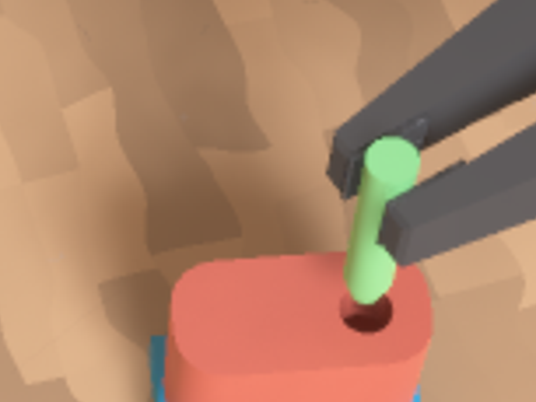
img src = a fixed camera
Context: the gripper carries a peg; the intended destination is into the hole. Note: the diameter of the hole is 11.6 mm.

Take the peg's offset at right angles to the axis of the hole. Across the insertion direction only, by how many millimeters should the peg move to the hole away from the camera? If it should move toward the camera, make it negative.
+1.3 mm

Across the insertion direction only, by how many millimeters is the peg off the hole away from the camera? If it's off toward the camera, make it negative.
-1.3 mm

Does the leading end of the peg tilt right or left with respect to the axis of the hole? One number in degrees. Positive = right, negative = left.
1

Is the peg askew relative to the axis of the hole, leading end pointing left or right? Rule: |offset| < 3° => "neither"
neither

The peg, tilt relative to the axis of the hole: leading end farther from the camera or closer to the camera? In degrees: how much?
1° closer

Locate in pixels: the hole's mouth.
[365, 309]

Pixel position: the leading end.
[365, 289]

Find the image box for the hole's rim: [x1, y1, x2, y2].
[338, 285, 393, 333]

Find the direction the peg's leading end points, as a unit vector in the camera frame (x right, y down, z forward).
[0.01, 0.48, 0.88]

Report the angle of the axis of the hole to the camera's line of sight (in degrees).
29

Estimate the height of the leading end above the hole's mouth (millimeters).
10.7

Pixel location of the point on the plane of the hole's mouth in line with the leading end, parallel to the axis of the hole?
[359, 313]

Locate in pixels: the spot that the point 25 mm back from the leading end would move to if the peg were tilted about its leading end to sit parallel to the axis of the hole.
[379, 230]
